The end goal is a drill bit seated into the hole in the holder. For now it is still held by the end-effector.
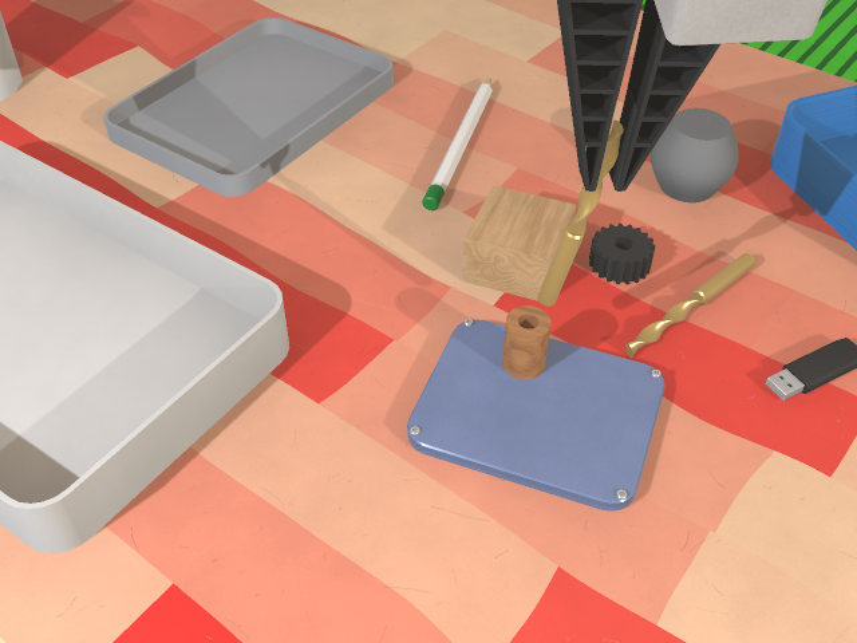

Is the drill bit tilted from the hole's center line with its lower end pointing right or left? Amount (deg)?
10.8° left
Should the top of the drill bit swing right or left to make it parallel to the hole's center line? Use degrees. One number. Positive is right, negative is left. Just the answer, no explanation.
-10.8
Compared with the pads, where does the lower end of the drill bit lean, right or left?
Left
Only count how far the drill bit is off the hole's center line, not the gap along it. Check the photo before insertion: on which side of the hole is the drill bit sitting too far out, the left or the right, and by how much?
The right, 7 mm
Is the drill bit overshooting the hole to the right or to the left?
right
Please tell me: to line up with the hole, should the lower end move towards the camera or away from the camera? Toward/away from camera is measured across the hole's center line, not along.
Towards
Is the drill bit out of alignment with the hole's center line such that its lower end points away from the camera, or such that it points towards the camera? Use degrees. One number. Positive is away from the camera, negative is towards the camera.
+1.9
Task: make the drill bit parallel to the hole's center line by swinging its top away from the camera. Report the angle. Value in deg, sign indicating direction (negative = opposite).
+1.9
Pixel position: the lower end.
x=545, y=300
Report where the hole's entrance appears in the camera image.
x=528, y=321
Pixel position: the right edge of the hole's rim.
x=539, y=322
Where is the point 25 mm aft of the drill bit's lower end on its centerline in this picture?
x=561, y=262
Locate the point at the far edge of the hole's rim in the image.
x=529, y=314
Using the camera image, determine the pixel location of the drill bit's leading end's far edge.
x=546, y=295
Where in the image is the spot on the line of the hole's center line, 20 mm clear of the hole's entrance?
x=532, y=289
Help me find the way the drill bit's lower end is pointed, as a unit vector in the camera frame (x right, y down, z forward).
[-0.18, 0.64, 0.74]
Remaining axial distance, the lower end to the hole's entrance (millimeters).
3 mm
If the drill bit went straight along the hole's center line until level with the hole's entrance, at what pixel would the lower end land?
x=545, y=304
